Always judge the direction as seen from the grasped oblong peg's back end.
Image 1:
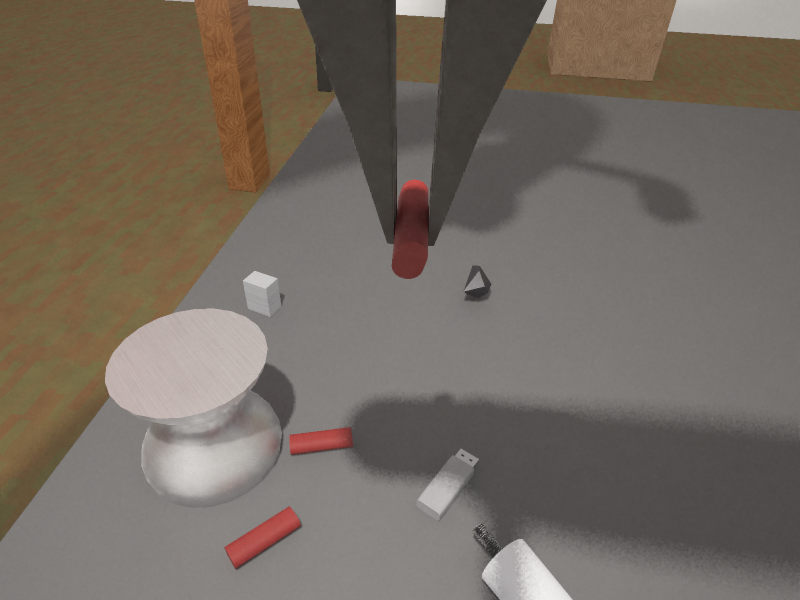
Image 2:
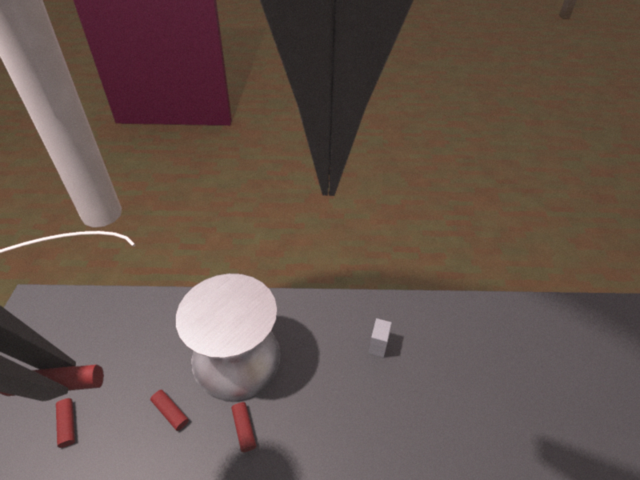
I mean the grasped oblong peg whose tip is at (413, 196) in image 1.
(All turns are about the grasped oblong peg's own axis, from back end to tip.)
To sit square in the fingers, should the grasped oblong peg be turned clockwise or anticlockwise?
anticlockwise
